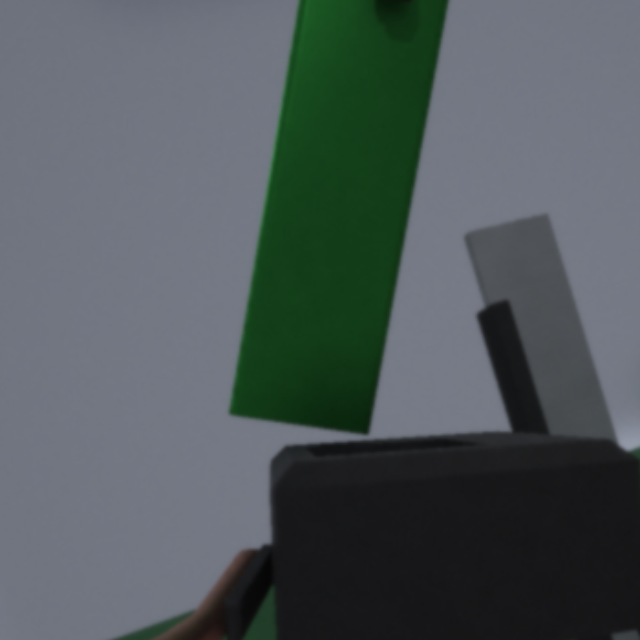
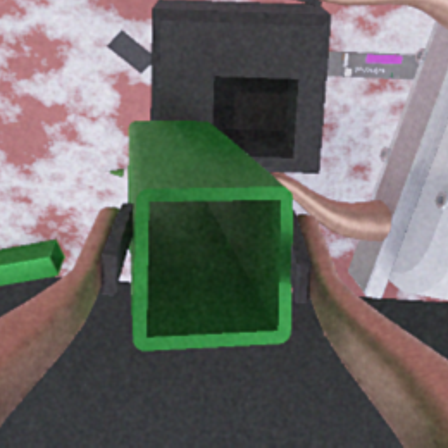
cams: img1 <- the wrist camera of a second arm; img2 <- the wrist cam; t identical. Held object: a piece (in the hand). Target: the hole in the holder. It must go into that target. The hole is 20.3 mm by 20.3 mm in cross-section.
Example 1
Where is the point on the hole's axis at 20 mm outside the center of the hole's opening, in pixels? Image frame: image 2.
(259, 147)
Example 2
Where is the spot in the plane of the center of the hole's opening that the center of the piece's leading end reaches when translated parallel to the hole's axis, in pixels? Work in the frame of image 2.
(171, 155)
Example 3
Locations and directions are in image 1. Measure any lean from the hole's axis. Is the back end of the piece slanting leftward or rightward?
It slants rightward.
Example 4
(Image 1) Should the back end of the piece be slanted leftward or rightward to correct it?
It should be slanted leftward.
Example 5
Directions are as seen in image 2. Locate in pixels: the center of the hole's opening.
(254, 117)
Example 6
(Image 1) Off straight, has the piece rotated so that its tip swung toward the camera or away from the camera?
Away from the camera
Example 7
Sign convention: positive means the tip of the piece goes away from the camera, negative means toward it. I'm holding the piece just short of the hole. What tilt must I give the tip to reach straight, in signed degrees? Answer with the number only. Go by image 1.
-8
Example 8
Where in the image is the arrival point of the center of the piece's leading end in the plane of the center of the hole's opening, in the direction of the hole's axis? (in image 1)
(300, 445)
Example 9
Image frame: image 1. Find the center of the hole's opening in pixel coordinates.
(389, 446)
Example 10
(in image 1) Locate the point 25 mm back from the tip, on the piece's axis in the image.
(327, 256)
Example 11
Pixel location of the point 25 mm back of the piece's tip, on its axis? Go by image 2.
(180, 186)
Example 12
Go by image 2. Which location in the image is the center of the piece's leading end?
(169, 162)
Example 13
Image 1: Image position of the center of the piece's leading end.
(298, 415)
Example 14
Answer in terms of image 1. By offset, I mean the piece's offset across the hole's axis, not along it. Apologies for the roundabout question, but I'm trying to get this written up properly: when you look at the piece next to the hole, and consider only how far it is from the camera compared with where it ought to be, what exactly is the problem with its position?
It's too far from the camera
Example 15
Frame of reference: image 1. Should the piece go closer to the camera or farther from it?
Closer
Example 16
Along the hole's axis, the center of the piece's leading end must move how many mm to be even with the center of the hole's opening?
4.7 mm
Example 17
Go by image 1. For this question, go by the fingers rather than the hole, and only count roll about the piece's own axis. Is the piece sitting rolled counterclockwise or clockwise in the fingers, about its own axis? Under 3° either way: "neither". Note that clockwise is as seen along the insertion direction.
neither
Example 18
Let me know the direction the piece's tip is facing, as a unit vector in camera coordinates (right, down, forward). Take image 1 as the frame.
[-0.19, 0.98, 0.06]
